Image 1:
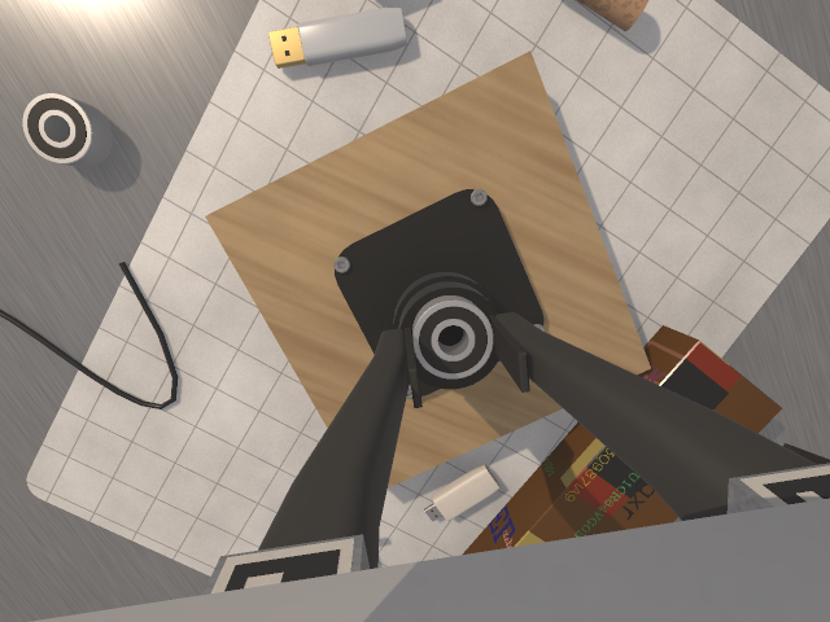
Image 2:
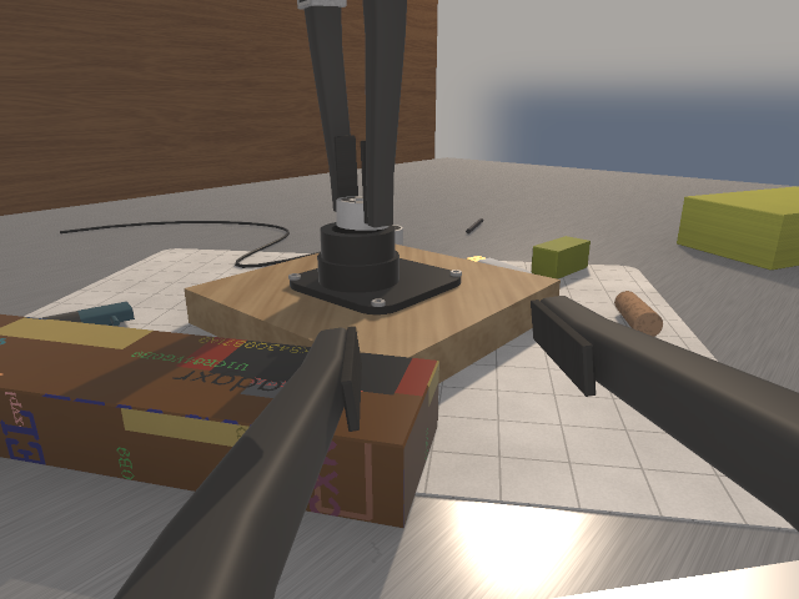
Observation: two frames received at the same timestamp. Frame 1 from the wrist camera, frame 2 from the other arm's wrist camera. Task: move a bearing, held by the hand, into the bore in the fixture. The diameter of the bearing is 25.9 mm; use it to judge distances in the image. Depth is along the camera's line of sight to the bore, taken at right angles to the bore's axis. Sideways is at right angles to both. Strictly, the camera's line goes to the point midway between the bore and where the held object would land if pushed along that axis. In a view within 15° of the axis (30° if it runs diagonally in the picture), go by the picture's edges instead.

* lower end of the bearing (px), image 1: (449, 332)
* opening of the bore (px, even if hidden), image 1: (451, 339)
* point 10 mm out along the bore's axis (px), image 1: (455, 348)
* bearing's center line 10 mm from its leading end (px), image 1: (452, 338)
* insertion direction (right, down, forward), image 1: [-0.04, -0.21, 0.98]
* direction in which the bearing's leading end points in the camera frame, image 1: [-0.02, -0.16, 0.99]
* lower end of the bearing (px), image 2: (362, 225)
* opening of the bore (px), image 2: (357, 228)
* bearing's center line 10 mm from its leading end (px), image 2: (363, 205)
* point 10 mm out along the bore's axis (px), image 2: (357, 208)
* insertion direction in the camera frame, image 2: [0.00, 0.94, 0.34]
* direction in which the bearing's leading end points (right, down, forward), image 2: [-0.04, 0.95, 0.30]
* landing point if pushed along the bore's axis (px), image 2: (362, 227)
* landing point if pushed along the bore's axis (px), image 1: (449, 331)
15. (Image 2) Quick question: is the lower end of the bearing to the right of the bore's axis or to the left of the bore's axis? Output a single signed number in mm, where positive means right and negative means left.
+2.5
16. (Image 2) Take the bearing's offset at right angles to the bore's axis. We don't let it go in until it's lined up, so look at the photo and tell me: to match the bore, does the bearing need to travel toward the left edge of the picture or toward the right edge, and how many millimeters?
Toward the left edge, 2.5 mm
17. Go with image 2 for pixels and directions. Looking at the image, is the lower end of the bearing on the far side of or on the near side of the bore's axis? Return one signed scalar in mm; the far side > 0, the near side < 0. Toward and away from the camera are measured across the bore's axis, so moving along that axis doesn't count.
+1.9
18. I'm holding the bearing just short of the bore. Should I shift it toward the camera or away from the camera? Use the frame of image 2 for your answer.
I should shift it toward the camera.
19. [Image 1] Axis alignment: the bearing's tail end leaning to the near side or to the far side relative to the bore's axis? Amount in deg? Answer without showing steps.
near side, 3.2°
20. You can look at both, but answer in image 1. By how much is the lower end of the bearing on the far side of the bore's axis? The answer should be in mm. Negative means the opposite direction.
-3.1
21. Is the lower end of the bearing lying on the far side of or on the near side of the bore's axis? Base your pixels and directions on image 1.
near side
